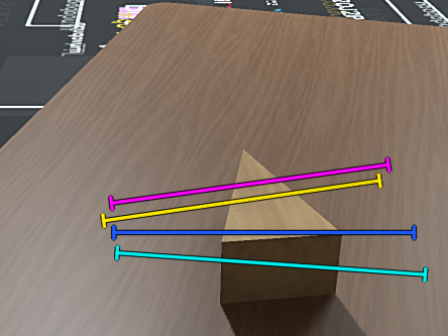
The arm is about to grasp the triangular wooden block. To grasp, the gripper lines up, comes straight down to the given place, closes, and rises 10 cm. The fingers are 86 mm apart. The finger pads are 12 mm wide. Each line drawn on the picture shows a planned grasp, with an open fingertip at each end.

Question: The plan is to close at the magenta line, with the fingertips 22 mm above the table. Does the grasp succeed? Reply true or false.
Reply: false
